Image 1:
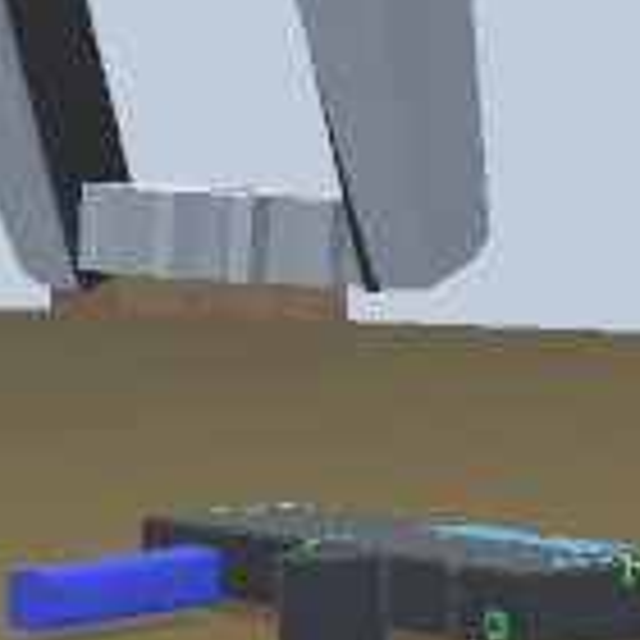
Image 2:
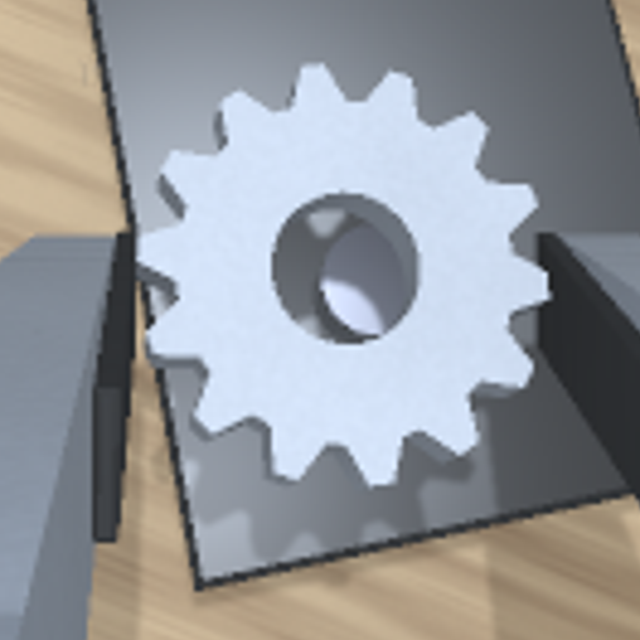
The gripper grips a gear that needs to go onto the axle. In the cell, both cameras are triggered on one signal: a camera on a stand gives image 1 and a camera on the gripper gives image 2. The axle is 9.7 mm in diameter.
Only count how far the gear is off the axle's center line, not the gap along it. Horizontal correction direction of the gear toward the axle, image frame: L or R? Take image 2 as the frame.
R
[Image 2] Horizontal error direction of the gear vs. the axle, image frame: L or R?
L
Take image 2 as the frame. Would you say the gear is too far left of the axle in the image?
Yes
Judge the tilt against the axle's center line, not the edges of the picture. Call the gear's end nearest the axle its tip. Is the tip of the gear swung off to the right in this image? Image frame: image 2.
No.
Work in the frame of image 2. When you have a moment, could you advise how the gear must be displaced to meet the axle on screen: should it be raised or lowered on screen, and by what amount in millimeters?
Raised, 2.6 mm
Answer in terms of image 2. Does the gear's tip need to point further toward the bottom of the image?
No
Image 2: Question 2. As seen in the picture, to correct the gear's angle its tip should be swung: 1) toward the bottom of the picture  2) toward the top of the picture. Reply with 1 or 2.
2
